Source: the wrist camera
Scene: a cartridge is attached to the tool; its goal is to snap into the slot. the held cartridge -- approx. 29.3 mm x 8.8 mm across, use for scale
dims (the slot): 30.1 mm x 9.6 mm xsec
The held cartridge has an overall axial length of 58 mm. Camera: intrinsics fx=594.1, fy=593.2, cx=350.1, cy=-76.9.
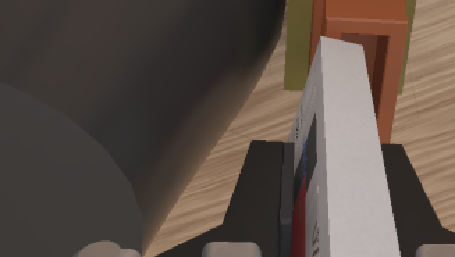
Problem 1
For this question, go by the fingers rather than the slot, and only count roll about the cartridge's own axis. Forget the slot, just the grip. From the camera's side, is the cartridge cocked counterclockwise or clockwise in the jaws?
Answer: clockwise
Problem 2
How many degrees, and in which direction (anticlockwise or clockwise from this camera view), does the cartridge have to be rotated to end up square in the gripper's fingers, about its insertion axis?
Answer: 12°, anticlockwise
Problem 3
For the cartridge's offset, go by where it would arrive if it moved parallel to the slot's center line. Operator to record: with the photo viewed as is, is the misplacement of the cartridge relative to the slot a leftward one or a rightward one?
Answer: Leftward
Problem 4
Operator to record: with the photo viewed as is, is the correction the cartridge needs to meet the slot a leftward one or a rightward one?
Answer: Rightward
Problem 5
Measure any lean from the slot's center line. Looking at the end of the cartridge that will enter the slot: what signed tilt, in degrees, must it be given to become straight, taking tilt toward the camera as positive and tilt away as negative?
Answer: 7°
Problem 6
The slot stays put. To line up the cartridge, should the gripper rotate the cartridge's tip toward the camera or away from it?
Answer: Rotate the tip 7° toward the camera.
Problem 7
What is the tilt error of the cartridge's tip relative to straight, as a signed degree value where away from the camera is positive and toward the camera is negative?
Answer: +7°
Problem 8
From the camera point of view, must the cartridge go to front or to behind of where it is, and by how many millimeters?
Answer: To behind, 1 mm
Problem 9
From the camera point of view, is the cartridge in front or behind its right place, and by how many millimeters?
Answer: In front, 1 mm
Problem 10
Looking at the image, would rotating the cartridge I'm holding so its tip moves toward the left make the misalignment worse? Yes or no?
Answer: Yes
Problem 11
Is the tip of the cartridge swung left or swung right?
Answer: It's swung left.
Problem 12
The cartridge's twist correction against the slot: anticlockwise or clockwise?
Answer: The twist correction is anticlockwise.
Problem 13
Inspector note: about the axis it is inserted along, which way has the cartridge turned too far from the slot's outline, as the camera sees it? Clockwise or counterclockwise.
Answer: clockwise
